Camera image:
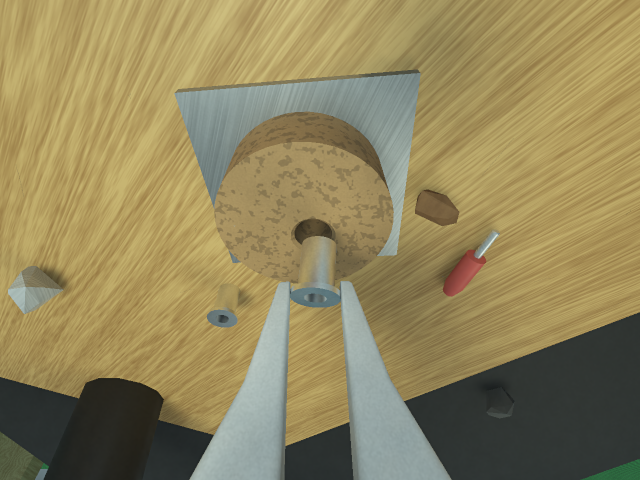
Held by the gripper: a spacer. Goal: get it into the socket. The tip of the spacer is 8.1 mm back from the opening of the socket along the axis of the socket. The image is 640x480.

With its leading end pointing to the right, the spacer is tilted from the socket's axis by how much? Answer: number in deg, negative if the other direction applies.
4
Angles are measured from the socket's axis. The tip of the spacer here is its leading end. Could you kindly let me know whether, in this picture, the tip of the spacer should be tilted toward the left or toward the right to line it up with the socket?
The tip should be tilted toward the left.
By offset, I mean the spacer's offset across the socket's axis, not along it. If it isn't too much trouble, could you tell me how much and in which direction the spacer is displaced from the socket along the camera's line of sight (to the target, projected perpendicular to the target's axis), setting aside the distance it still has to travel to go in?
2 mm toward the camera
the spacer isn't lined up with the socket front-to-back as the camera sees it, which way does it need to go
back, away from the camera
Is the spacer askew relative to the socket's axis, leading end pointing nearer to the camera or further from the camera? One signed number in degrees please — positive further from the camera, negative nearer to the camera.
-16
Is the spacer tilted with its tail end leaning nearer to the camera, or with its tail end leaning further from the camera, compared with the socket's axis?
Further
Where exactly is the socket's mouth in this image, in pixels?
[313, 236]
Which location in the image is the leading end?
[319, 245]
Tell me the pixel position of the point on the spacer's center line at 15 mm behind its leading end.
[316, 282]
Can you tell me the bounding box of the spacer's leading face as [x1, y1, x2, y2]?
[302, 236, 336, 254]
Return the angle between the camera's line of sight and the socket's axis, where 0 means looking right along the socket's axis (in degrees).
41
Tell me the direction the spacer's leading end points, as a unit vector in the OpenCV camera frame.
[0.08, -0.84, 0.53]
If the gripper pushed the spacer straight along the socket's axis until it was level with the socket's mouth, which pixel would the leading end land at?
[319, 231]
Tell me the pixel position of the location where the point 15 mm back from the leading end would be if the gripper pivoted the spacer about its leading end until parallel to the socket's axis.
[319, 275]
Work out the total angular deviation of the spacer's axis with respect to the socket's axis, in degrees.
16
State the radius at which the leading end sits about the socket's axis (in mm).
3
